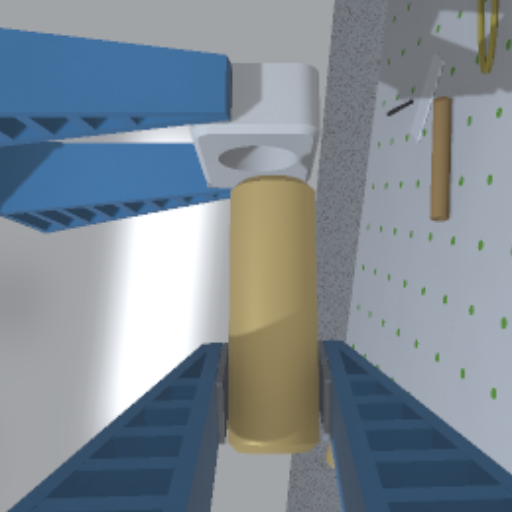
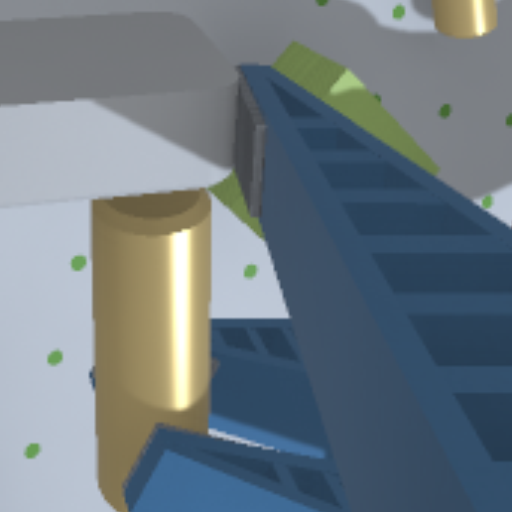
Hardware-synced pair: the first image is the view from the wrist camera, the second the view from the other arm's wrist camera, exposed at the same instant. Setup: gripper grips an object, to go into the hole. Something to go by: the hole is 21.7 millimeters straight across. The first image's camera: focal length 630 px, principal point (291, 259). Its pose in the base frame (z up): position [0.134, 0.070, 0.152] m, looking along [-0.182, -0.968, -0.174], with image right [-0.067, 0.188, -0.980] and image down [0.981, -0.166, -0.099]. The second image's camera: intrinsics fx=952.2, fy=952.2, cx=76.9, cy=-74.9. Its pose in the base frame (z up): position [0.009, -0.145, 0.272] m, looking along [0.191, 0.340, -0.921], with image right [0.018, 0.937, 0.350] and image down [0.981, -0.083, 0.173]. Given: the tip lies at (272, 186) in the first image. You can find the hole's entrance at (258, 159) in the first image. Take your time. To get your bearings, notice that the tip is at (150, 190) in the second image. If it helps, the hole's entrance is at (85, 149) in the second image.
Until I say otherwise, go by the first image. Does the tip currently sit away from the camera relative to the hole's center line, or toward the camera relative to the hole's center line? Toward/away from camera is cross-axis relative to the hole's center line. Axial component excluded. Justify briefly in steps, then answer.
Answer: The first image: tip at (272, 186), hole at (258, 159)
The second image: tip at (150, 190), hole at (85, 149)
Let g be the gap along the axis, d the offset away from the first image's camera, and s the offset to the right in the first image
s ≈ 3.8 mm
In the first image it looks 6.7 mm out along the axis: 0.95 g + 0.32 d = 6.7
In the second image it looks 11.4 mm across the axis (right is positive): -0.98 d - 0.22 s = 11.4
Solving: g = 11.3 mm, d = -12.5 mm
Answer: Toward
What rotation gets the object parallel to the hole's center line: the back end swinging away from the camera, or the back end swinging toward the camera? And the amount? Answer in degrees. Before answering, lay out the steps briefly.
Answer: If it were straight, the object would be seen about 74° from end-on
It's seen about 72° from end-on
Its back end leans 74 - 72 = 2° toward the camera, so its tip points away from the camera
Answer: 2° away
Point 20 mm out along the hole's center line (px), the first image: (258, 231)
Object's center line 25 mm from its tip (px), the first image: (273, 284)
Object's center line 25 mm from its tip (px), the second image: (151, 312)
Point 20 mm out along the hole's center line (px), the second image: (84, 254)
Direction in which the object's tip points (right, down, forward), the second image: [-0.03, -0.96, -0.27]
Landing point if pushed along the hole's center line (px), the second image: (152, 132)
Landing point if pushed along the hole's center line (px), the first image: (272, 143)
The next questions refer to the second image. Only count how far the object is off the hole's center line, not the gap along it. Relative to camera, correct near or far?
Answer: Near
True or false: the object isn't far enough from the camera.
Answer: False
